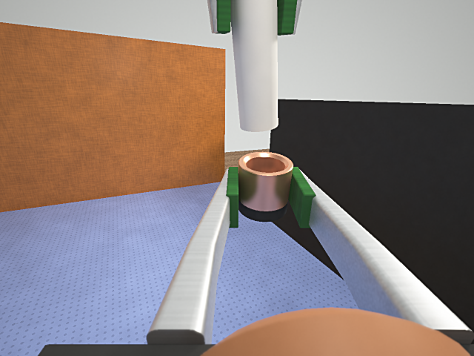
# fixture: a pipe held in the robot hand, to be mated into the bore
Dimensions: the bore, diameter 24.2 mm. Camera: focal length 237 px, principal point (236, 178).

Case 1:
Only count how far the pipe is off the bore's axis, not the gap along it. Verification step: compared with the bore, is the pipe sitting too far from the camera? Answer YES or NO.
YES
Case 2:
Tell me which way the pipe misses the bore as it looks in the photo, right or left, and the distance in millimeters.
Left, 6 millimeters
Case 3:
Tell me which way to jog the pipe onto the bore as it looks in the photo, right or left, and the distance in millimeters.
Right, 6 millimeters
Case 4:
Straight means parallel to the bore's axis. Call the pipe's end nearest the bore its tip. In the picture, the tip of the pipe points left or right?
right
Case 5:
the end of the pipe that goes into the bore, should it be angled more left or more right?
left
